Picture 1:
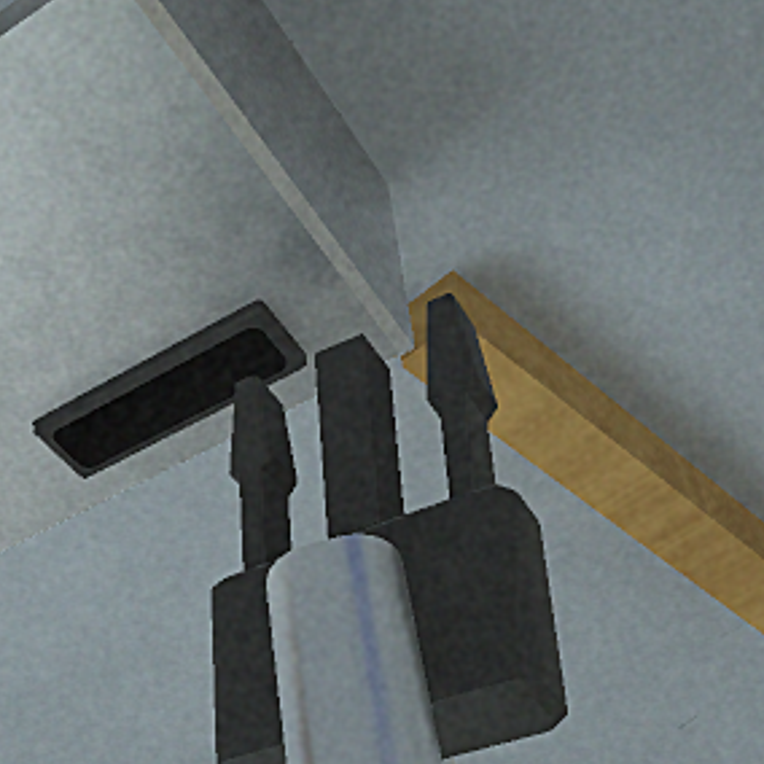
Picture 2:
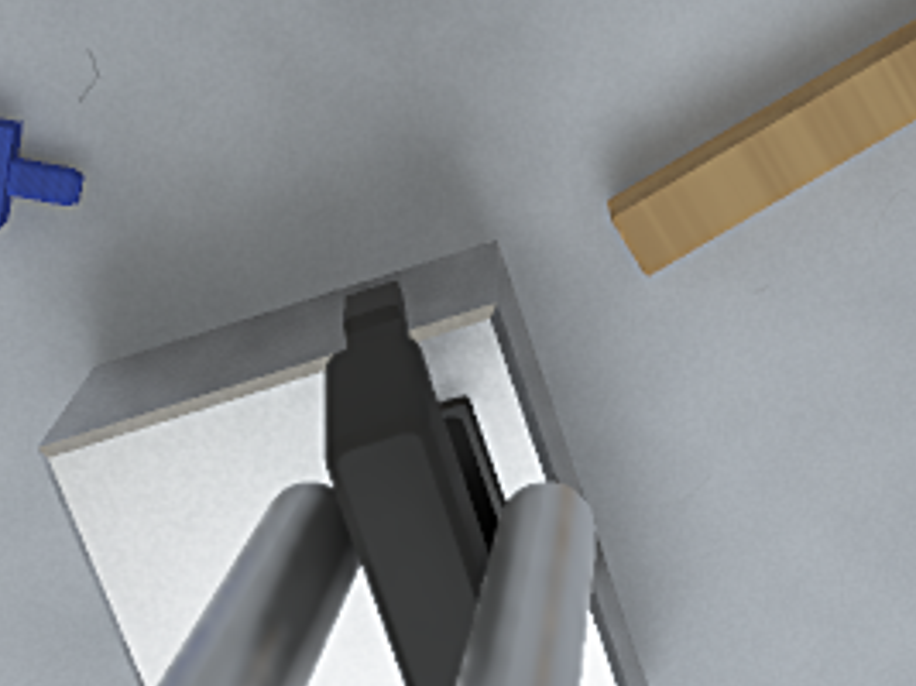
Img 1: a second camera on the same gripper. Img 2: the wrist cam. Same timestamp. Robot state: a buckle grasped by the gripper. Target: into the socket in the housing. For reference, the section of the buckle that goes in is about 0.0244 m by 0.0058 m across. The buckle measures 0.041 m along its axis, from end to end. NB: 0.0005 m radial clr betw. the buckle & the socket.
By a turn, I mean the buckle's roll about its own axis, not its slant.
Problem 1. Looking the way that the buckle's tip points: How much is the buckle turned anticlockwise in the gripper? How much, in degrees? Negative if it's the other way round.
14.4
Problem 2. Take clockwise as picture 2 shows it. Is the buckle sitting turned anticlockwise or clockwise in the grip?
Anticlockwise
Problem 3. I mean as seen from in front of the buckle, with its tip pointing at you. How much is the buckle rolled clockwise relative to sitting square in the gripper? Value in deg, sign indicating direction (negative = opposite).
14.4
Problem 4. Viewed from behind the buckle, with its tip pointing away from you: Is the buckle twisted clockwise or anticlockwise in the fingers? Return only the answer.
Anticlockwise
